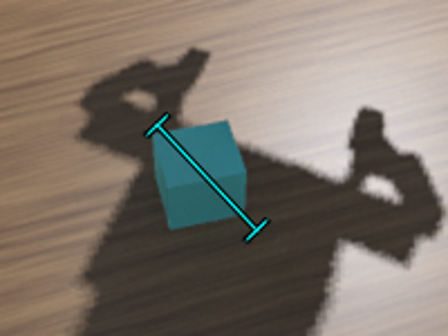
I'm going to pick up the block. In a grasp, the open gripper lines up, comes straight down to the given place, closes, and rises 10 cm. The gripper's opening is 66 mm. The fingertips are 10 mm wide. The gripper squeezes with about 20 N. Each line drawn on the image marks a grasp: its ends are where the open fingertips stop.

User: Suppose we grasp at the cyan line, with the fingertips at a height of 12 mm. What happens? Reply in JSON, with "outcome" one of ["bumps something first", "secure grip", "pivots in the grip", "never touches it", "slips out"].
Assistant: {"outcome": "secure grip"}
